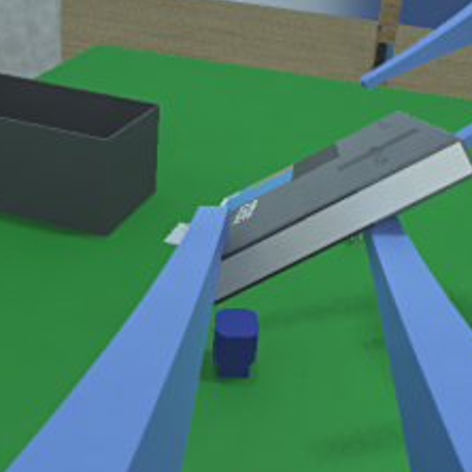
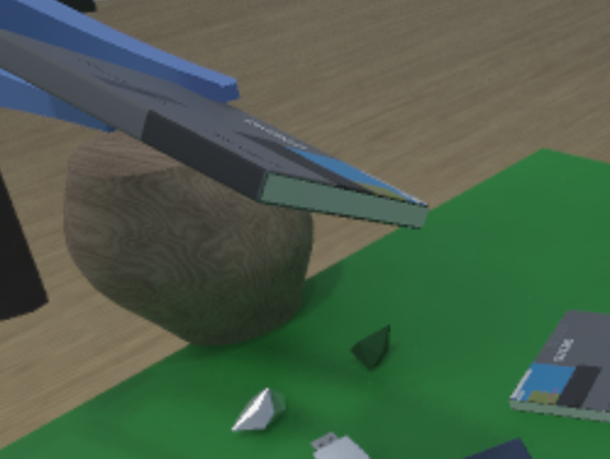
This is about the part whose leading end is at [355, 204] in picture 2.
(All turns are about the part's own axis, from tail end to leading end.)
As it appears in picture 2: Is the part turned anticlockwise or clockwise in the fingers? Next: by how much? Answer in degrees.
Clockwise, 27 deg
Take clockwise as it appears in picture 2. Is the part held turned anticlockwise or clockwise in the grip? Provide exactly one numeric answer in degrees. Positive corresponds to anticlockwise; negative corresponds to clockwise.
-27
